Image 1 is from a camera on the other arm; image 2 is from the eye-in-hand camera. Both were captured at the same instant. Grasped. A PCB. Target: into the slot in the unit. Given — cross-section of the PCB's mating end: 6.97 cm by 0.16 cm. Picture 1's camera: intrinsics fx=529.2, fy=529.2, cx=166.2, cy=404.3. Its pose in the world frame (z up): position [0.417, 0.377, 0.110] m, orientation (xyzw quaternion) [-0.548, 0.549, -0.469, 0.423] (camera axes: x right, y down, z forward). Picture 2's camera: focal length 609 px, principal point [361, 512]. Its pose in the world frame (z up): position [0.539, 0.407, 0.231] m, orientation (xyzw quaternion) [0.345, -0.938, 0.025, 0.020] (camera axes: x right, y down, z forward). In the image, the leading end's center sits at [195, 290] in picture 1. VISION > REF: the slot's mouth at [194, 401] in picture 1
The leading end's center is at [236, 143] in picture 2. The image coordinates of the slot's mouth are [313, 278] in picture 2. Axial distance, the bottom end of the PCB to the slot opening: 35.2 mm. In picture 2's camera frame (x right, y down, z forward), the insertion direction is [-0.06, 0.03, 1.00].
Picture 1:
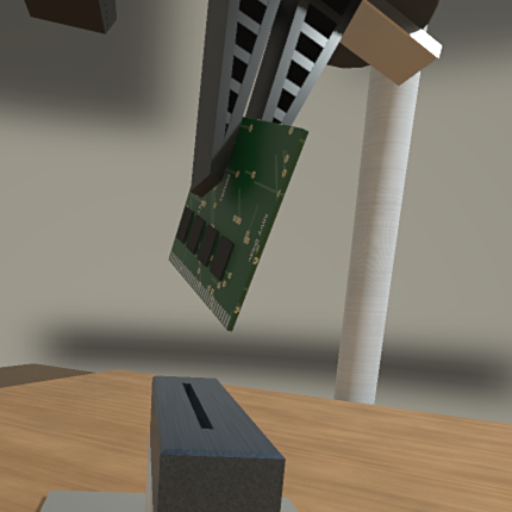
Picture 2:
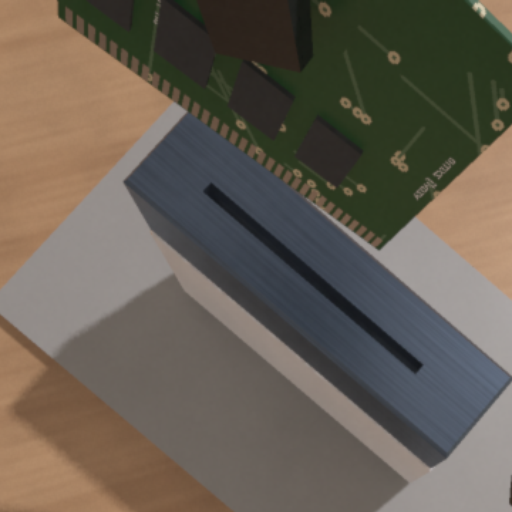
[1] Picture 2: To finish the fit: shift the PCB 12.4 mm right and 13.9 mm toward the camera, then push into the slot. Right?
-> No. Tilt the PCB's tail end 21 degrees left and 3 degrees away from the camera, pivoting on its leading end. Turn it 15 degrees clockwise, as seen from its tail end. Then make that move, and push it straight in.

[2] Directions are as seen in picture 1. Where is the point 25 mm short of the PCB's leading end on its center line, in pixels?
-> [219, 217]

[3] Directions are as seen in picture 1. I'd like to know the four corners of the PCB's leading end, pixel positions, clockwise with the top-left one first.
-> [169, 261], [172, 261], [230, 330], [225, 329]

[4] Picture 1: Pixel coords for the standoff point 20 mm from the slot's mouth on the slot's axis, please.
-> [198, 339]

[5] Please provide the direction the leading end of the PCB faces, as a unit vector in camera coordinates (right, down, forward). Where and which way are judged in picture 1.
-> [-0.29, 0.84, 0.45]

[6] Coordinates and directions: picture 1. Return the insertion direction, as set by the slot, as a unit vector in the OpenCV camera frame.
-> [-0.05, 0.98, 0.20]

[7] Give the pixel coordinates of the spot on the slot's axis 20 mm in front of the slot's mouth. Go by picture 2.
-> [311, 241]

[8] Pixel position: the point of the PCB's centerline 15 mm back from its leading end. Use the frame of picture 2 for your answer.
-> [256, 94]

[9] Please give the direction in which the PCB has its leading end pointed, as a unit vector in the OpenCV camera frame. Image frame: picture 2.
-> [-0.41, 0.03, 0.91]

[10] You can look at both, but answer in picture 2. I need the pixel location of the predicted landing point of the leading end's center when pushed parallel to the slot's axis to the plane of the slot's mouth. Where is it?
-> [257, 231]

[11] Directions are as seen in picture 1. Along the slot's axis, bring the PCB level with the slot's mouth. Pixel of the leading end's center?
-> [189, 390]
